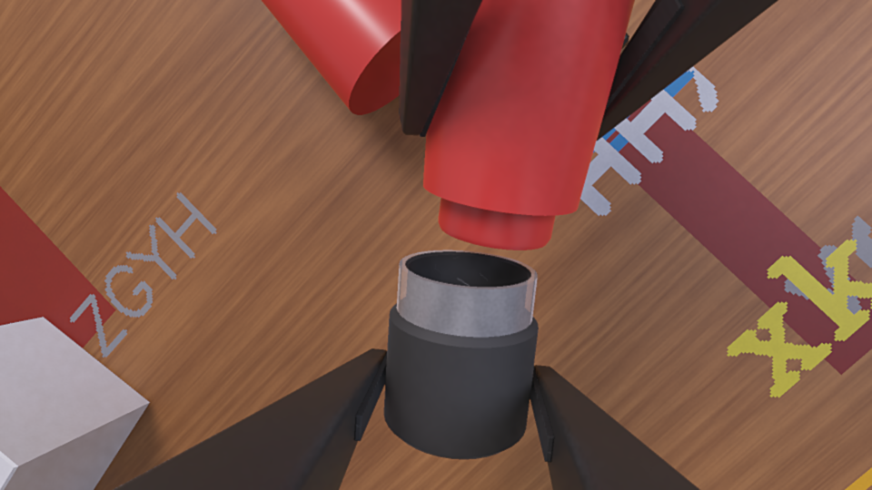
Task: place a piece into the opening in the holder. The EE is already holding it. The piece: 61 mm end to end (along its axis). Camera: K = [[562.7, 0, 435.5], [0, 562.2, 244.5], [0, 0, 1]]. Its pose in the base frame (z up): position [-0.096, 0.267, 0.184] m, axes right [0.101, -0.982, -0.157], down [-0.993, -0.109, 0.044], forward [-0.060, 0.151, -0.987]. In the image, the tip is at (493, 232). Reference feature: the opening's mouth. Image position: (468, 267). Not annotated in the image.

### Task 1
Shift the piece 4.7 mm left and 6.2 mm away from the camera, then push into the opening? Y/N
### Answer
No. That move goes the wrong way. Tilt the piece's rear end 4 deg left and 3 deg away from the camera, pivoting on its tip. Shift the piece 4.7 mm left and 6.2 mm towards the camera. Then slide it straight in.

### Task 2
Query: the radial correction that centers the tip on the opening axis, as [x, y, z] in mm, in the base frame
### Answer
[-1.1, 4.2, 6.4]

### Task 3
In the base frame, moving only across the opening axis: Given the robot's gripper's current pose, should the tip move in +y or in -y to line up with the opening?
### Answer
+y

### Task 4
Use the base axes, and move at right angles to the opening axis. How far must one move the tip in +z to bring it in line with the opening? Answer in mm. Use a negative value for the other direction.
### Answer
6.4

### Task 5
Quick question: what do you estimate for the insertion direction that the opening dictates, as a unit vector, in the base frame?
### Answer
[-0.98, 0.00, -0.18]

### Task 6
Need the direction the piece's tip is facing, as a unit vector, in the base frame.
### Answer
[-0.97, 0.07, -0.23]

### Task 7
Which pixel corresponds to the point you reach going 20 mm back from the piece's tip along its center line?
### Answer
(508, 142)

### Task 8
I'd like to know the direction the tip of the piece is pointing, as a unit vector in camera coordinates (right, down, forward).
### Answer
[-0.13, 0.95, 0.29]

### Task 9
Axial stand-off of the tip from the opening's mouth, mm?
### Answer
6.7 mm

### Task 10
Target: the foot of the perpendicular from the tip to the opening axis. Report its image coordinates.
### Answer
(470, 236)

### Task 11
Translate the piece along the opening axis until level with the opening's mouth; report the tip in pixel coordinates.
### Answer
(490, 262)
